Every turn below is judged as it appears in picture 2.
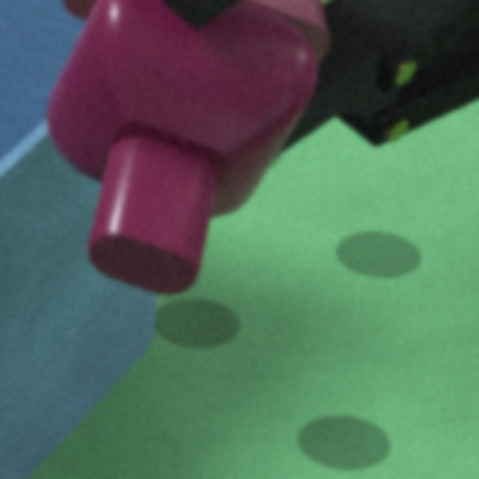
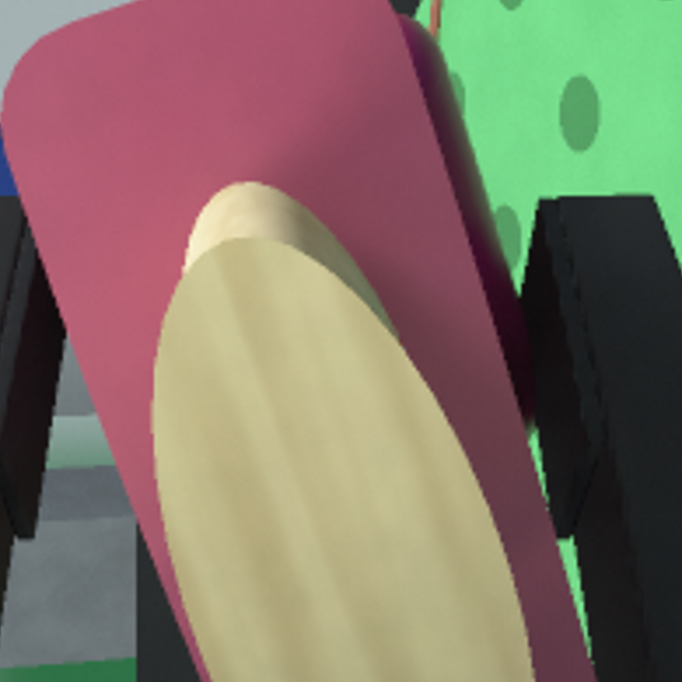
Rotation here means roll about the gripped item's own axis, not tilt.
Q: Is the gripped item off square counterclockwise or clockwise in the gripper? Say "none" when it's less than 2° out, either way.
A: Counterclockwise

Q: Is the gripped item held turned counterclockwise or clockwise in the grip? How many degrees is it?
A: Counterclockwise, 18°
